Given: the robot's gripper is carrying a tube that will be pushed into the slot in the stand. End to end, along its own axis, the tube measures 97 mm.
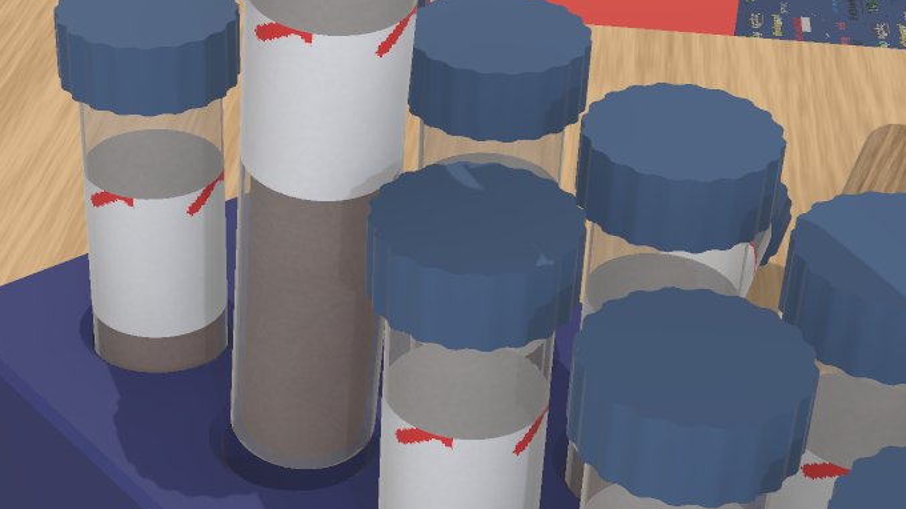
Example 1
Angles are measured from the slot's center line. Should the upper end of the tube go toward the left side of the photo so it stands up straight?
Yes
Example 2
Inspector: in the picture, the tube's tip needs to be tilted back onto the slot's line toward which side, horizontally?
Right
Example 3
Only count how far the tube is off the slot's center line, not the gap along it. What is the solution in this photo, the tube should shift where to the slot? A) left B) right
A
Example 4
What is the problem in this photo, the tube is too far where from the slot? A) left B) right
B
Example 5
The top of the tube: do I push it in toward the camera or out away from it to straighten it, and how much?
Out away from the camera, 7 degrees
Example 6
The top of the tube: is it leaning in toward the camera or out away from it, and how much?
In toward the camera, 7 degrees
